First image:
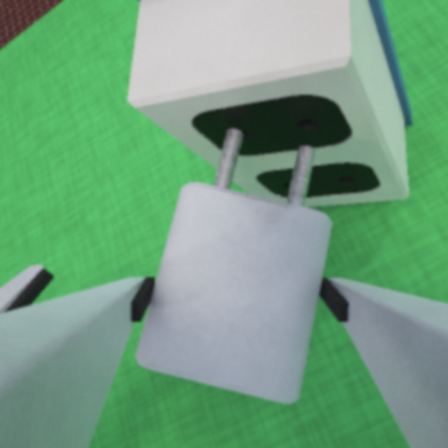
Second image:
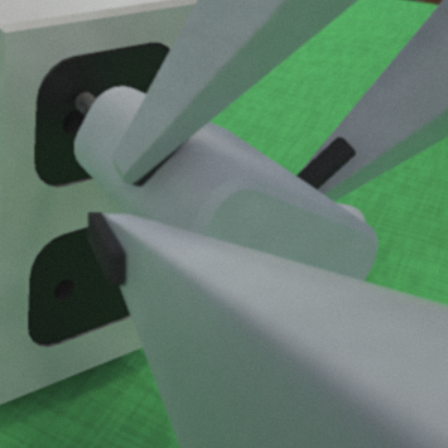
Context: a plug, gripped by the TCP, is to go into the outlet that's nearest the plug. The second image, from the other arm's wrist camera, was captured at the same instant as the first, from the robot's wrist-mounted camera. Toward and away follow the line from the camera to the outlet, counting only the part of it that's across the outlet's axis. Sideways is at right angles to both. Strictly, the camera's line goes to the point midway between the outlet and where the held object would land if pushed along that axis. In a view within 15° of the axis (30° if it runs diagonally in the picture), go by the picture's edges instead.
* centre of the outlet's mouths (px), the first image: (272, 129)
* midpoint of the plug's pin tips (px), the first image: (271, 139)
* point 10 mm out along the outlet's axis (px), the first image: (271, 165)
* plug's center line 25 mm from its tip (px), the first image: (249, 232)
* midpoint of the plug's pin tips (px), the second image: (117, 115)
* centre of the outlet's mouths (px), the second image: (108, 114)
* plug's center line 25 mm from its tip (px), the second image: (174, 161)
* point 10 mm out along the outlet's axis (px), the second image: (135, 131)
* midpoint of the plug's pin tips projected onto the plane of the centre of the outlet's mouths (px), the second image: (109, 110)
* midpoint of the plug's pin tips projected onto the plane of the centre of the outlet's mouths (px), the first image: (271, 128)
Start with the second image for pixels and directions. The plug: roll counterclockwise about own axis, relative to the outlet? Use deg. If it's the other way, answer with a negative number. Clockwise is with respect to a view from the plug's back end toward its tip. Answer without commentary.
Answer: -27
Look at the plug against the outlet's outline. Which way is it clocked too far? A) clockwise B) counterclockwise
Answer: A
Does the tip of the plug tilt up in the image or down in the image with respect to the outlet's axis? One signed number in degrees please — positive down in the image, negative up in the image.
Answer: -5
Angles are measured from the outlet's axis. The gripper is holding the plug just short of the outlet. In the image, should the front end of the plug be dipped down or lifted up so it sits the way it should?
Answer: down
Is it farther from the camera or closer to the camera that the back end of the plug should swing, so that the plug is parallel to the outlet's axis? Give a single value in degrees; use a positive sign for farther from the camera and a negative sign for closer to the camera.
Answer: 10
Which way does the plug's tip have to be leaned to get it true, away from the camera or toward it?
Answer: Toward
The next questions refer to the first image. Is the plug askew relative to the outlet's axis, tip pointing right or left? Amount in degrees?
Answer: 11 deg right
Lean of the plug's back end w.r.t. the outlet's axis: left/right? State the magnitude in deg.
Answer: 11 deg left
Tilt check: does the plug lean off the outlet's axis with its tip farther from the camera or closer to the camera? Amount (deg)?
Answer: 3 deg closer
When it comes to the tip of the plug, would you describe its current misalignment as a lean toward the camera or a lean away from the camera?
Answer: Toward
